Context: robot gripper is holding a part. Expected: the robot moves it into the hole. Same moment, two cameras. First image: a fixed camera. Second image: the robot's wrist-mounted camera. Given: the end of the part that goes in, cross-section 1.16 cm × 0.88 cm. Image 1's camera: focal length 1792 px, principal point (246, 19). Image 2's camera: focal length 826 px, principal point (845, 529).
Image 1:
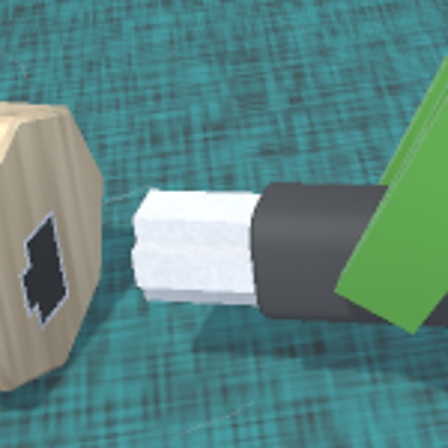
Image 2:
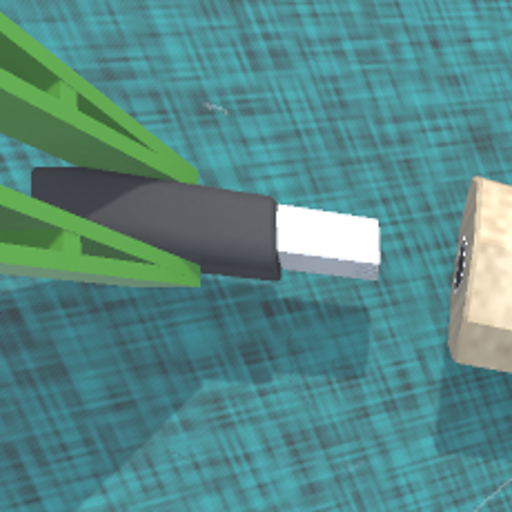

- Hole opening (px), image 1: (46, 269)
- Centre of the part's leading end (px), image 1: (146, 244)
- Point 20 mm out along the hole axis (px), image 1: (192, 286)
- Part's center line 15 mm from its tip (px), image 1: (265, 249)
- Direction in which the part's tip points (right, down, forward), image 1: [-0.96, 0.00, 0.28]
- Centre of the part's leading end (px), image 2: (378, 254)
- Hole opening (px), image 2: (459, 270)
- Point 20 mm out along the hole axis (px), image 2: (339, 241)
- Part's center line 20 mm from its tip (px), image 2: (242, 236)
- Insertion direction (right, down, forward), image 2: [0.85, 0.10, 0.52]
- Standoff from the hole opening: 0.014 m
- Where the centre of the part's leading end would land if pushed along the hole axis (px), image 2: (461, 273)
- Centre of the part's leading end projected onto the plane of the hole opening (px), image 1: (47, 234)
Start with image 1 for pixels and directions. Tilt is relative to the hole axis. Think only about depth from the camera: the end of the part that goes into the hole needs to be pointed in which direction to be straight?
Away from the camera
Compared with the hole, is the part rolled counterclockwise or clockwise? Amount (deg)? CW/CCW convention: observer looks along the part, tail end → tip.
0°
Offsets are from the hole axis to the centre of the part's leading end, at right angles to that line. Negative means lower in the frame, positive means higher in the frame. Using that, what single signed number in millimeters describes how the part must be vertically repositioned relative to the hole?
-4 mm
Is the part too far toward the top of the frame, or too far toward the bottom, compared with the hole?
Too far toward the top
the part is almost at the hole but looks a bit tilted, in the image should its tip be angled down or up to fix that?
its tip should be angled up.
